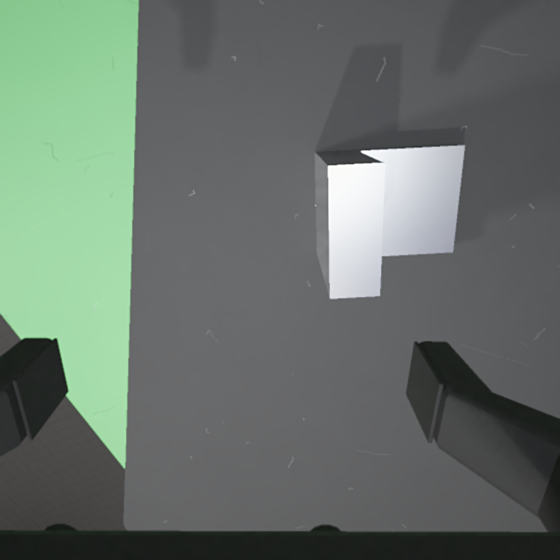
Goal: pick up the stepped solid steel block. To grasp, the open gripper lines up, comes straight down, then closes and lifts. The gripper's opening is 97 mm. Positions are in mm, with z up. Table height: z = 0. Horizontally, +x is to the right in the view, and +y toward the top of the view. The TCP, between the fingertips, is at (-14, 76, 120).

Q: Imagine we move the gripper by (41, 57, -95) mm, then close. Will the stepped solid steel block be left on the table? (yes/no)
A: yes

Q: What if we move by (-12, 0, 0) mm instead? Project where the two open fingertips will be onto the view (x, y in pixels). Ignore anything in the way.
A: (19, 365) and (365, 368)

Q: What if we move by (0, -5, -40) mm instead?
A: (118, 315) and (375, 318)

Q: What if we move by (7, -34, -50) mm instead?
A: (153, 365) and (381, 366)

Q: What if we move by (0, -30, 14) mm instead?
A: (59, 487) and (412, 488)

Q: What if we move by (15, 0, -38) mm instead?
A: (154, 306) and (418, 309)

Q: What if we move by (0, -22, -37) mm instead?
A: (122, 358) and (373, 360)
